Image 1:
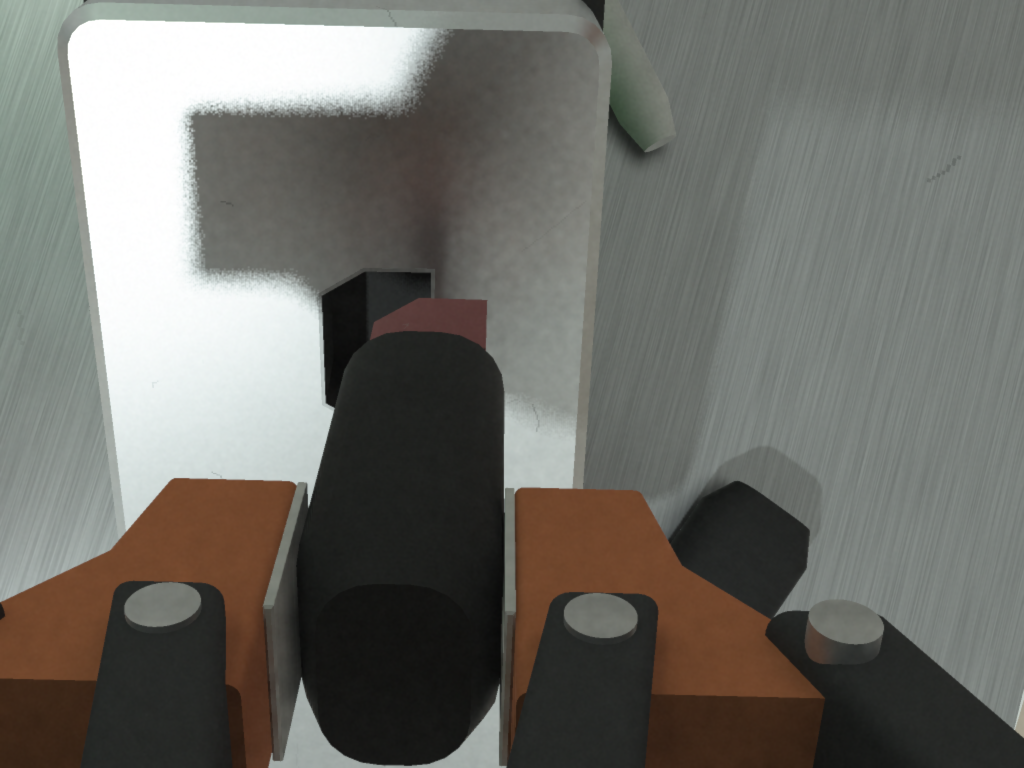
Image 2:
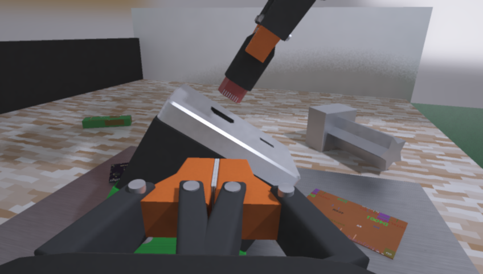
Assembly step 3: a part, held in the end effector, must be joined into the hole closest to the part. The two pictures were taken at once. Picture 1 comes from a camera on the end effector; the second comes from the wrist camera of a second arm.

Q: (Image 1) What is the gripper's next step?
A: Tilt the part's tail end 2° right, pivoting on its tip. Shift the part 5.9 mm left and 3.4 mm away from the camera. Then guide it straight in.
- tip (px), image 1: (430, 380)
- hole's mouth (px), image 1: (377, 351)
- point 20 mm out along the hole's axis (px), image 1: (367, 437)
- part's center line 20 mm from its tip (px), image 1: (418, 480)
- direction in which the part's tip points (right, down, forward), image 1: [0.00, -0.45, 0.90]
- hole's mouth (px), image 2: (222, 115)
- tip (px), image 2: (228, 96)
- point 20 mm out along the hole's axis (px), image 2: (237, 92)
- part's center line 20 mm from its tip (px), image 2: (243, 72)
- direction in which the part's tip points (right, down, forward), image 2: [-0.54, 0.78, 0.33]
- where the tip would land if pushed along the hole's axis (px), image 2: (219, 111)
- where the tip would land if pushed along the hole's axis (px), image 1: (431, 327)
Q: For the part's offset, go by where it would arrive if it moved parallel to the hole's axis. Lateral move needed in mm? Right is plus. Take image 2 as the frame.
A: 3.7 mm
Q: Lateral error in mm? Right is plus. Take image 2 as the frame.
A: -3.7 mm
